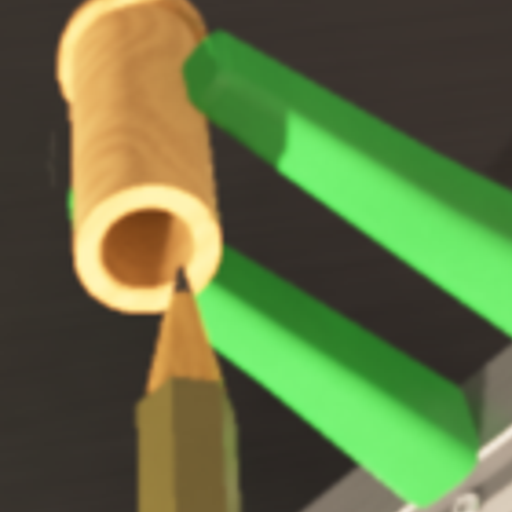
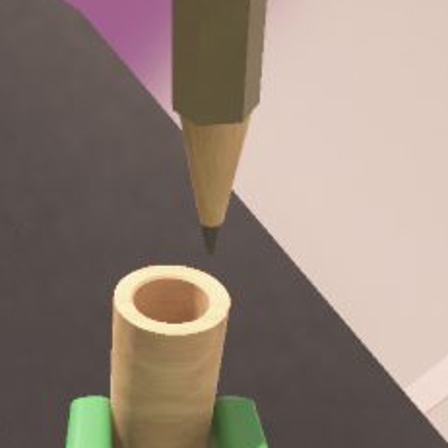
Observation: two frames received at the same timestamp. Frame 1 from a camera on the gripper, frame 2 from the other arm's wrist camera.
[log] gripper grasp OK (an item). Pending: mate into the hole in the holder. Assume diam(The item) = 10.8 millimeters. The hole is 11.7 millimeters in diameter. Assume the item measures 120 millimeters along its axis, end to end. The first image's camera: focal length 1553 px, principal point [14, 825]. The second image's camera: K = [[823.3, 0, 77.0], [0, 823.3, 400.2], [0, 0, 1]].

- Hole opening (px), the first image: [147, 251]
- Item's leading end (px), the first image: [181, 269]
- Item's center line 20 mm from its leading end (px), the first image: [185, 395]
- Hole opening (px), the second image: [171, 298]
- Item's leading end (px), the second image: [210, 252]
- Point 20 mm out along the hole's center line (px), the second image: [183, 178]
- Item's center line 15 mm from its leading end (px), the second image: [213, 158]
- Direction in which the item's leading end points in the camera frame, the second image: [0.09, 0.70, 0.71]
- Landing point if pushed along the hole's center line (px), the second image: [204, 300]
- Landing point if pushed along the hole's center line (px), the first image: [177, 225]
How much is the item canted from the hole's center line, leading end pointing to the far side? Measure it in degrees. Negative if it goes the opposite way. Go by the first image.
-5
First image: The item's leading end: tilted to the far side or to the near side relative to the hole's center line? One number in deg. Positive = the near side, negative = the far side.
5
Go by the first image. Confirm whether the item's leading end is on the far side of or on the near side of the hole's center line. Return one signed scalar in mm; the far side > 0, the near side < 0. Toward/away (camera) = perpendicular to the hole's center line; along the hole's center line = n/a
-3
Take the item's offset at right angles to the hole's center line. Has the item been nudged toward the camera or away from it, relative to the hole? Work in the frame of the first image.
Toward it
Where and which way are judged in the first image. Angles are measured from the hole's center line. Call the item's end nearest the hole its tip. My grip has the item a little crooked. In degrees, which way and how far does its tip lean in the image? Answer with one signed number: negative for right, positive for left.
-2°
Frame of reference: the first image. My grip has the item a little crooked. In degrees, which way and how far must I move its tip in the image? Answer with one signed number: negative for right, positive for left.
2°
